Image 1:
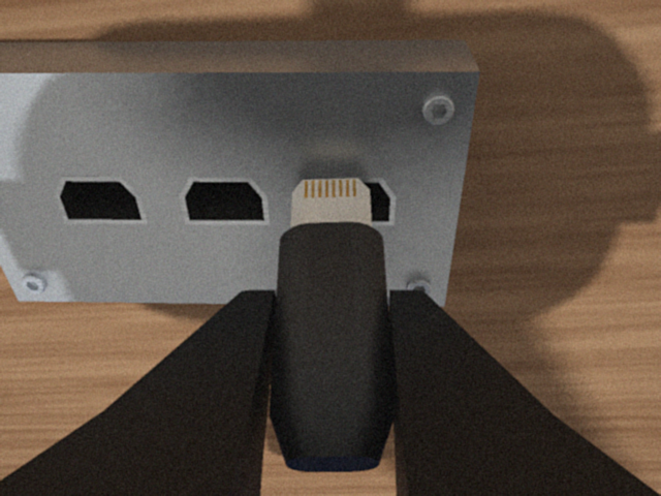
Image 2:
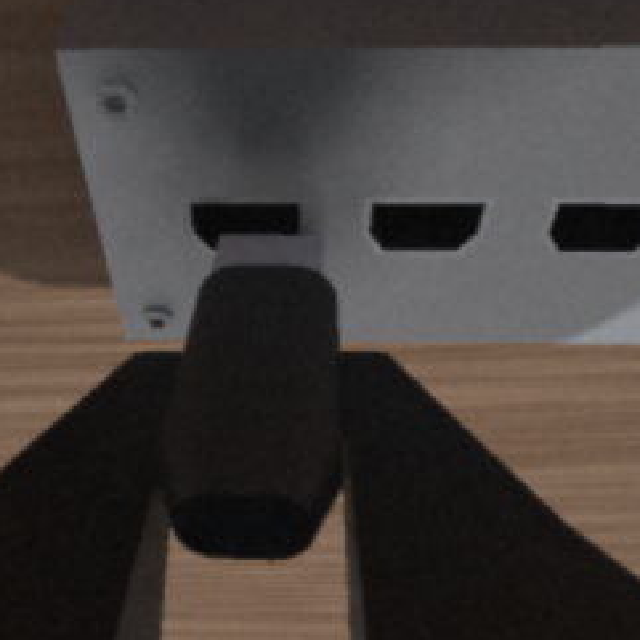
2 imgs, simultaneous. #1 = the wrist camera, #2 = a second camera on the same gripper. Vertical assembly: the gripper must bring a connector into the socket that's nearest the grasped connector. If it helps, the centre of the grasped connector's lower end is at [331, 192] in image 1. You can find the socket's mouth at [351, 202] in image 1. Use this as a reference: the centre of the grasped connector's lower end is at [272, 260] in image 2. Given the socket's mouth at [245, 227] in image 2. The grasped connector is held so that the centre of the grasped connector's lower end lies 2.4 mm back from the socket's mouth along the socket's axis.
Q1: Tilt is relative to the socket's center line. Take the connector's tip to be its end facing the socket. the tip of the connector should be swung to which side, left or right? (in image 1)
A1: right
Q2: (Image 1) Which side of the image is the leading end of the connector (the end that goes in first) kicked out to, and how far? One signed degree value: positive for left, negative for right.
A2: 3°
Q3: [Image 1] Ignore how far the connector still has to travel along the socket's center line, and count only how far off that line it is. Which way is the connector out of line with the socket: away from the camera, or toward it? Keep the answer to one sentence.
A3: It is out of line toward the camera.
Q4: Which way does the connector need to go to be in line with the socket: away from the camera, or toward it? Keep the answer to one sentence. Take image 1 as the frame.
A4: It needs to go away from the camera.
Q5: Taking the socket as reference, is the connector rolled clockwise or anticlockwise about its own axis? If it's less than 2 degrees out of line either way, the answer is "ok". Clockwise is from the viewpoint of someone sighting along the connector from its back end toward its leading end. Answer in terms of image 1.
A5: ok
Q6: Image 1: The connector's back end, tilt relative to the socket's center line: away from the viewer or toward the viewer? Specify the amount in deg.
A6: 17 degrees away
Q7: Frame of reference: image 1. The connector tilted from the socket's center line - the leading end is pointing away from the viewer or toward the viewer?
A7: Toward
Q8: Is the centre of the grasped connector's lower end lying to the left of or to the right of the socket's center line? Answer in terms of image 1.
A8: Left
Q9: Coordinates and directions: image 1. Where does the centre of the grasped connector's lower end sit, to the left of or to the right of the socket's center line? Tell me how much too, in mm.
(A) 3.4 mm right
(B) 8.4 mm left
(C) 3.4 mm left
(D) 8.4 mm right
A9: C
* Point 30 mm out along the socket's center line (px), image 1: [349, 331]
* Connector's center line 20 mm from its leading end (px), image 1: [331, 299]
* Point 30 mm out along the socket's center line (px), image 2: [233, 438]
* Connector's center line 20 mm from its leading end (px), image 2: [261, 355]
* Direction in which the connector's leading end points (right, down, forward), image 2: [0.07, -0.52, 0.85]
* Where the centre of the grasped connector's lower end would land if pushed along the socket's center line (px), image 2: [272, 246]
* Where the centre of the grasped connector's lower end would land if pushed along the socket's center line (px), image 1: [331, 185]
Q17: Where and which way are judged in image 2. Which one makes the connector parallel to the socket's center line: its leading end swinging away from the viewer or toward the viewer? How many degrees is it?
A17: 17 degrees toward
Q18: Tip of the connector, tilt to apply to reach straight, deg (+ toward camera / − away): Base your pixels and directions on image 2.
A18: 17°
